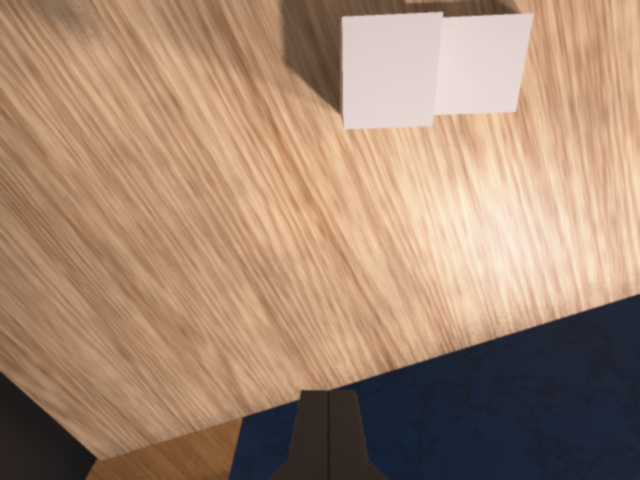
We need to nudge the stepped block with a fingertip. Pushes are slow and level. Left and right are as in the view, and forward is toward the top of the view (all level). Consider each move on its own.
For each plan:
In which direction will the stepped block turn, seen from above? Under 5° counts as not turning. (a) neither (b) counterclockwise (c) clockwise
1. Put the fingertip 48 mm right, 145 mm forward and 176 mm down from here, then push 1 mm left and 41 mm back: a
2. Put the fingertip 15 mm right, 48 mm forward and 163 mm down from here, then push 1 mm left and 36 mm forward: c
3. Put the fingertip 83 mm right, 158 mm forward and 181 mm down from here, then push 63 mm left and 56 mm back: b
